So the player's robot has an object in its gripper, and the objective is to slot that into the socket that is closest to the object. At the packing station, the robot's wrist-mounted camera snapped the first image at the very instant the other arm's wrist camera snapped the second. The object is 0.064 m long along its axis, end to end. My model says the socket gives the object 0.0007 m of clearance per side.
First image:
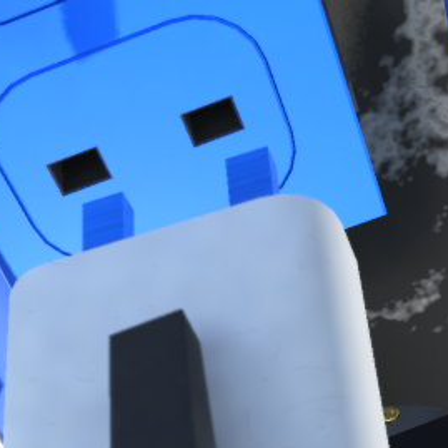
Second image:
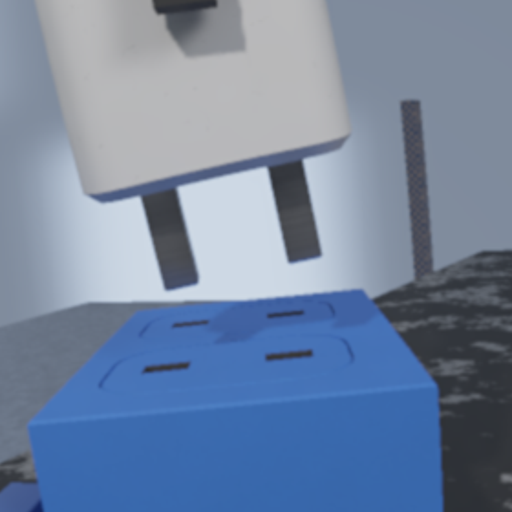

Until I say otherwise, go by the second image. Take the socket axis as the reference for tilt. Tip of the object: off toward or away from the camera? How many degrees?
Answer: Away, 7.9°

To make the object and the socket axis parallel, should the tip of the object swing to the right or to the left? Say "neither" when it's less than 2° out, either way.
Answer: Left

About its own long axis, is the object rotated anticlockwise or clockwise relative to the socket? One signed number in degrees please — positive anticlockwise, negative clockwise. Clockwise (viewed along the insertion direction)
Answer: 1.3

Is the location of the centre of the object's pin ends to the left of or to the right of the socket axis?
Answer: Right

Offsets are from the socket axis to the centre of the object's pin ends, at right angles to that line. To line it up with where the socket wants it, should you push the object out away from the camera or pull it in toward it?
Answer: Pull in

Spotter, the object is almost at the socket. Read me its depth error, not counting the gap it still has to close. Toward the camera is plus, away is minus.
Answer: -1.4 mm

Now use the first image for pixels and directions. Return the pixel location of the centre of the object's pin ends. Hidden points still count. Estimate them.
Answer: [178, 182]

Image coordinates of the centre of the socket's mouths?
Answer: [145, 146]

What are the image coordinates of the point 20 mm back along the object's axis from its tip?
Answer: [184, 286]

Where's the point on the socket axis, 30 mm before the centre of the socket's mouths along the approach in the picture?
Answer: [163, 263]

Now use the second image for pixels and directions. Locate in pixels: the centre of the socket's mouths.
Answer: [227, 361]

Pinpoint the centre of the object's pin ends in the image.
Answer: [243, 272]

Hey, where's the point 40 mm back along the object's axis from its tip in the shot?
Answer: [191, 48]

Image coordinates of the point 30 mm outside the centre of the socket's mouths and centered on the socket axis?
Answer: [208, 192]

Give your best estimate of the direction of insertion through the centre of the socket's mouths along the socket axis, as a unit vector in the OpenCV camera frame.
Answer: [0.10, 0.97, 0.23]

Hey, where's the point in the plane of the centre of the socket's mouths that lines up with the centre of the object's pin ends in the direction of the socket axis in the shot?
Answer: [252, 356]

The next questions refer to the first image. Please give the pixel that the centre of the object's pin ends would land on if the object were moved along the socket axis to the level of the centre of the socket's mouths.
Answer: [168, 127]
